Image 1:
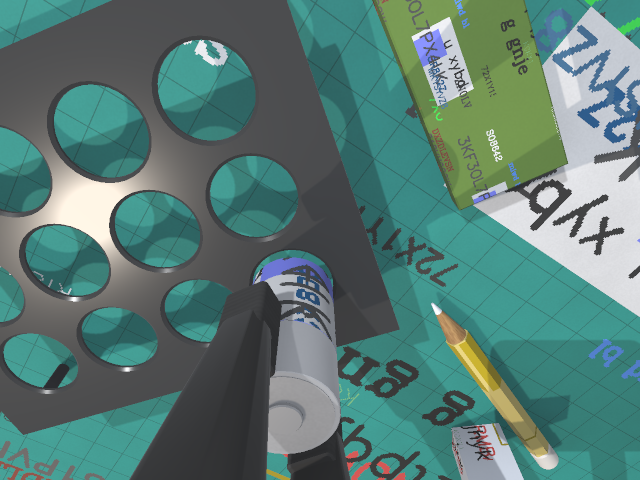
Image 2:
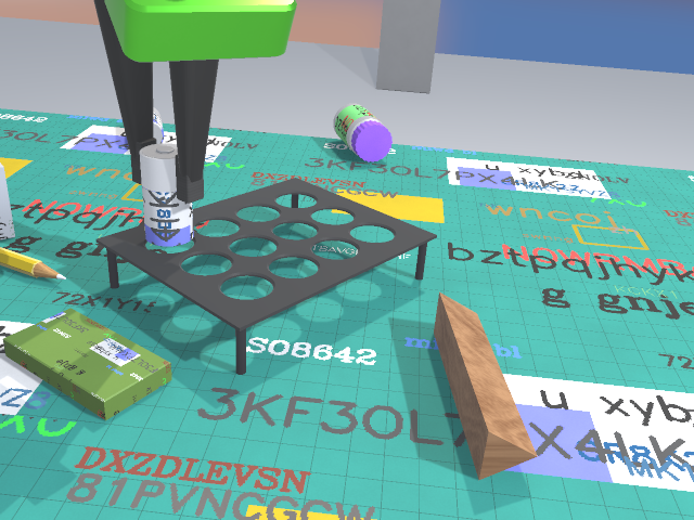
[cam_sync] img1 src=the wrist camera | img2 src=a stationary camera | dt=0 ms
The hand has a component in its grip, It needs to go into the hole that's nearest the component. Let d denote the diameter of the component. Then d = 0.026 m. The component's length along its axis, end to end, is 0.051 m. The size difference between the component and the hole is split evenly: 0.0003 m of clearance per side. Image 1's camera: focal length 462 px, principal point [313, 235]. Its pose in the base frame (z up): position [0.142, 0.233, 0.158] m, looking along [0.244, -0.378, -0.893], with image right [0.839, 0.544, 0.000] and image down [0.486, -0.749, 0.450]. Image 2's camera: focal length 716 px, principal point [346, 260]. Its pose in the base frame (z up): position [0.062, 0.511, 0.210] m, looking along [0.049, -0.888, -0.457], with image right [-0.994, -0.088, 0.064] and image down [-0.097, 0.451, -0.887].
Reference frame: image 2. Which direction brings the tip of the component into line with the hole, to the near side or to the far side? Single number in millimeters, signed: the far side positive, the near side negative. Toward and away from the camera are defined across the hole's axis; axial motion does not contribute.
+0.2
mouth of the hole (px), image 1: [292, 286]
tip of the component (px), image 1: [292, 291]
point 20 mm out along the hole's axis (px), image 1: [290, 324]
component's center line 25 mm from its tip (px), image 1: [288, 343]
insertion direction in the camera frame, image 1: [0.00, -0.45, 0.89]
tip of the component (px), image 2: [169, 236]
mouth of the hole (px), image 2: [169, 241]
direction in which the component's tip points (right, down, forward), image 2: [-0.06, 0.89, 0.46]
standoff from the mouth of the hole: 3.3 mm
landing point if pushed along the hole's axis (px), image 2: [170, 242]
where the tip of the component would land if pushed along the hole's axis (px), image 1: [292, 286]
